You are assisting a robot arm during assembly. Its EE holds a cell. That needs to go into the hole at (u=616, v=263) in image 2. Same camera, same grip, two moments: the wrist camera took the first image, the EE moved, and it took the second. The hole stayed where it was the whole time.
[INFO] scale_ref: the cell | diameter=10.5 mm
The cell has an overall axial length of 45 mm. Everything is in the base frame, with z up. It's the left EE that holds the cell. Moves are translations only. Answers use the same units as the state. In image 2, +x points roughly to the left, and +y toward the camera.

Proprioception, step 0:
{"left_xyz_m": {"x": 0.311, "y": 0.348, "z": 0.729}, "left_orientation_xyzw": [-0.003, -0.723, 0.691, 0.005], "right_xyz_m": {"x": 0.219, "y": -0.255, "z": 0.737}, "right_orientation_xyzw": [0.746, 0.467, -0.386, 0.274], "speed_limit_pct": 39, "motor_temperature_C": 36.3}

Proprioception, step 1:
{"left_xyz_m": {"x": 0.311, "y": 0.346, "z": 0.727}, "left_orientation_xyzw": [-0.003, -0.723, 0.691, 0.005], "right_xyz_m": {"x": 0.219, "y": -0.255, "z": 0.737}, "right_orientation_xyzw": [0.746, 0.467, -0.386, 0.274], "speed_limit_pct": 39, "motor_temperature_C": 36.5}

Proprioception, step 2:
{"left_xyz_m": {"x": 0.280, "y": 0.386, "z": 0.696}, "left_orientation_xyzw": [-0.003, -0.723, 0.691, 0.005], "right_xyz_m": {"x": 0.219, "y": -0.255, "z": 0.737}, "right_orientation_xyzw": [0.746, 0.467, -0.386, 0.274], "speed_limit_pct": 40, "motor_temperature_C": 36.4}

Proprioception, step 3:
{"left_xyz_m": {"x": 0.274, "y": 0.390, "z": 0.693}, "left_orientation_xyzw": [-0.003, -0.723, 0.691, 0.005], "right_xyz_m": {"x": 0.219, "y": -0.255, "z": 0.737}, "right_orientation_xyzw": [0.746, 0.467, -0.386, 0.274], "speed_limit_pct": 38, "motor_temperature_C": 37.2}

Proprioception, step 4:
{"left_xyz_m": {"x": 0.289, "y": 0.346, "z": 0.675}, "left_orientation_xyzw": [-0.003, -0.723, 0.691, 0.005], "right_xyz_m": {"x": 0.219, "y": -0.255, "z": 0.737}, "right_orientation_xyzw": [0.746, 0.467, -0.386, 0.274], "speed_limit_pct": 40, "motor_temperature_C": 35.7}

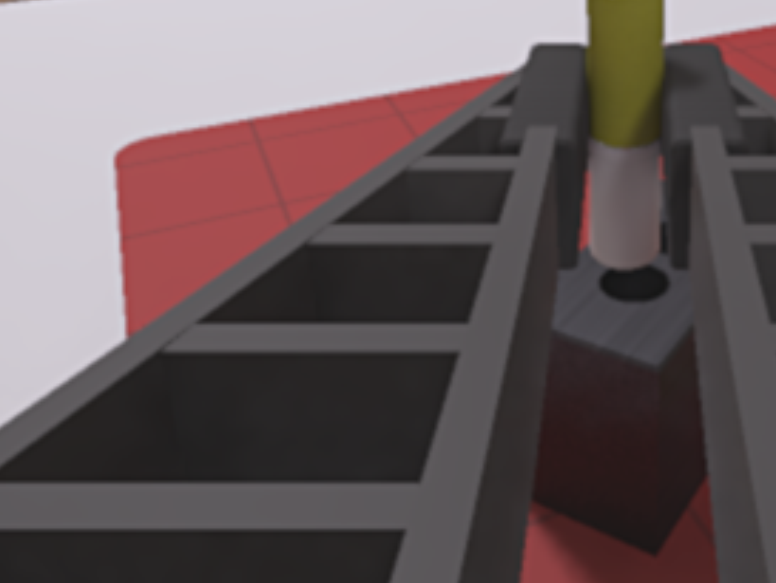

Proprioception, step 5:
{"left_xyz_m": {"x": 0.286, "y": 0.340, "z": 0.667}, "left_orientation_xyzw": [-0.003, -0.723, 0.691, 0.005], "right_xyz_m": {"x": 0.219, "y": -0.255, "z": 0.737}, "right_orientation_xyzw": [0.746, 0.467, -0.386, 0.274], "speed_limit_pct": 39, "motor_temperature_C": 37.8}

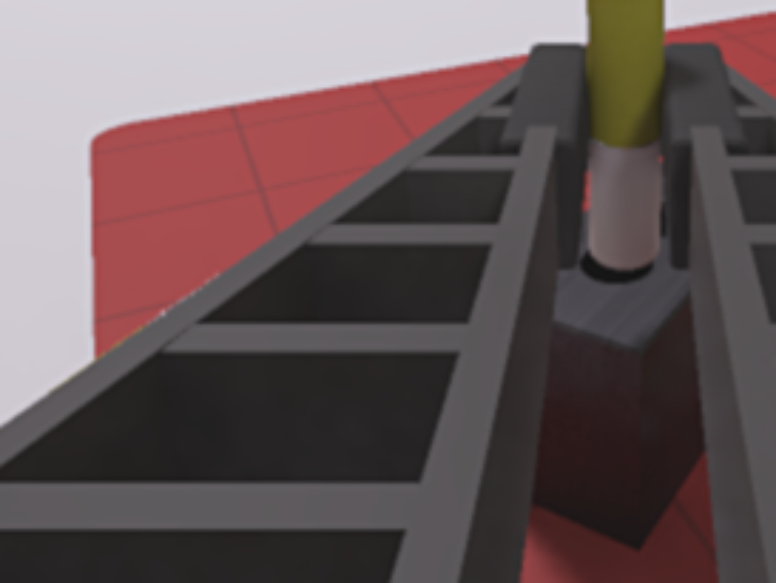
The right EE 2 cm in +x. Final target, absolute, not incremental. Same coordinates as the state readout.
{"x": 0.239, "y": -0.255, "z": 0.737}

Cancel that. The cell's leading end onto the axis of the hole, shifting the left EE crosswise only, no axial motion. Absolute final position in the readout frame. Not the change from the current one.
{"x": 0.287, "y": 0.325, "z": 0.667}

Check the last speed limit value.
39%
